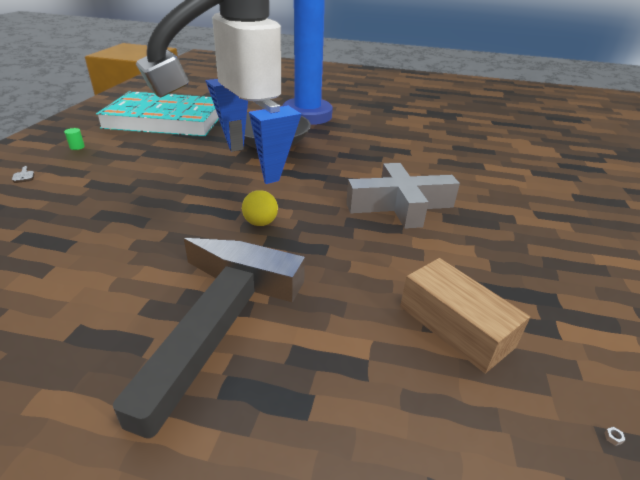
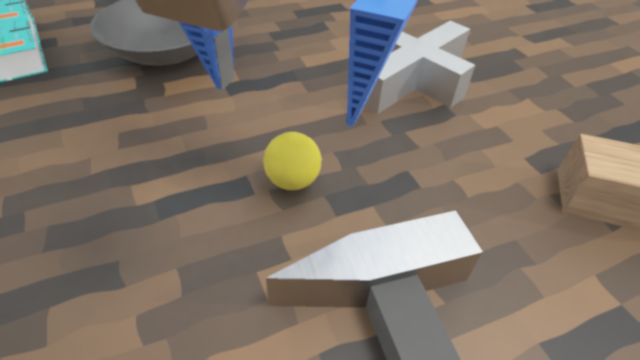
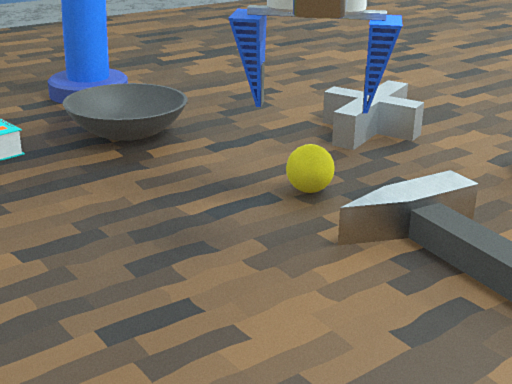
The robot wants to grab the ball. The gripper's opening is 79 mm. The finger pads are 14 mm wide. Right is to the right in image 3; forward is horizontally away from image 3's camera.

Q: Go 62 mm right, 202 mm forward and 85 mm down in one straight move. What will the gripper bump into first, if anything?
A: The cross-shaped solid steel piece
